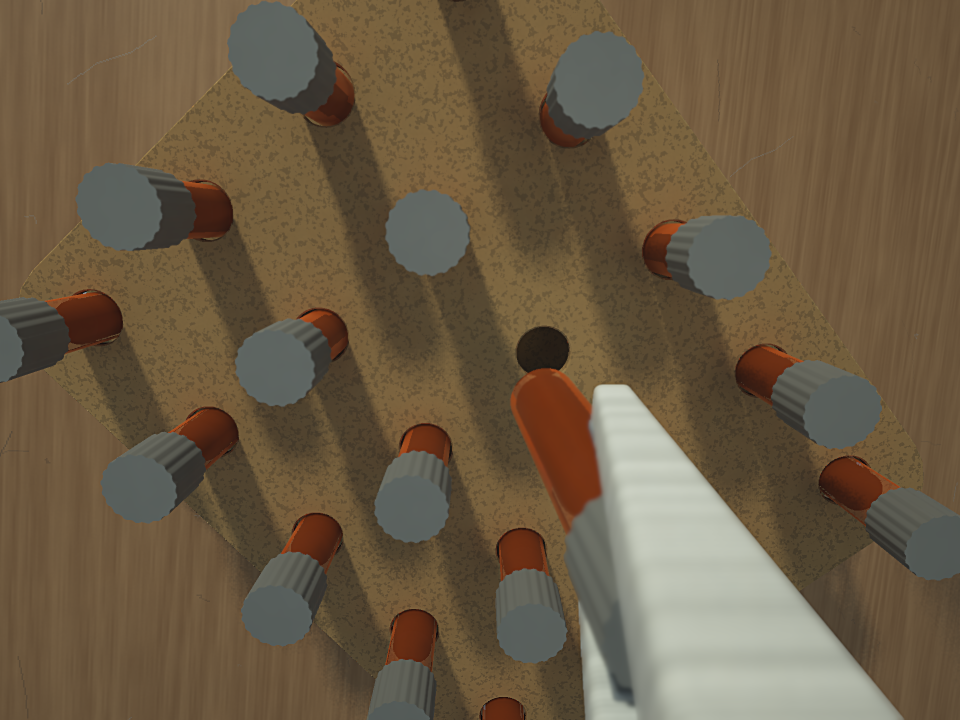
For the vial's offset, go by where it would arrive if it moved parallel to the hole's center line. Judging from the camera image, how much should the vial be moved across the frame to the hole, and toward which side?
5 mm toward the right
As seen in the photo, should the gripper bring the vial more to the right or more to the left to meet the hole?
It should bring it more to the right.
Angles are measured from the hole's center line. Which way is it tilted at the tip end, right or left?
left
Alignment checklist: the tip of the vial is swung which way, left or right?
left
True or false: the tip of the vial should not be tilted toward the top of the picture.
True
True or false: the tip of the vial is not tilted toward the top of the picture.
False
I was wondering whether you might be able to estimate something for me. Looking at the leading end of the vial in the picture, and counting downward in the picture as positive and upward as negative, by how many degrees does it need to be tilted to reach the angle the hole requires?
+3°
